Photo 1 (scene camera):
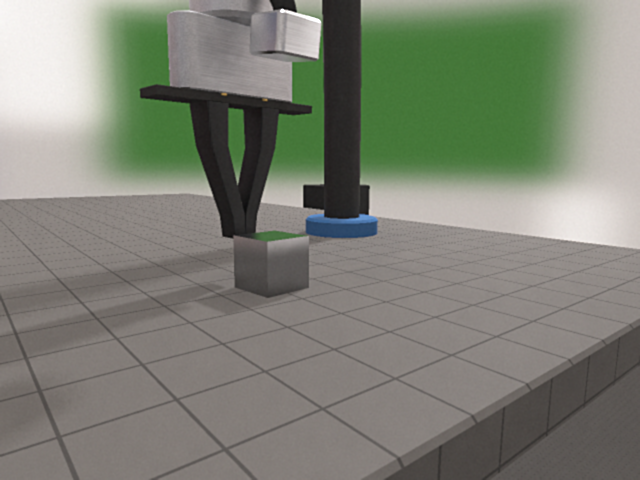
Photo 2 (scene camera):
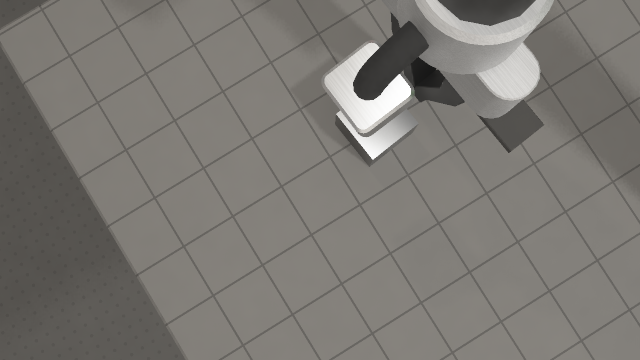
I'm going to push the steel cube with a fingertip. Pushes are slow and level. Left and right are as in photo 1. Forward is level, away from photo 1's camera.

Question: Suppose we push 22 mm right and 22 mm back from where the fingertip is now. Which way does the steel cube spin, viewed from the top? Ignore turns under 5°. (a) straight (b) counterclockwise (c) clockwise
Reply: a
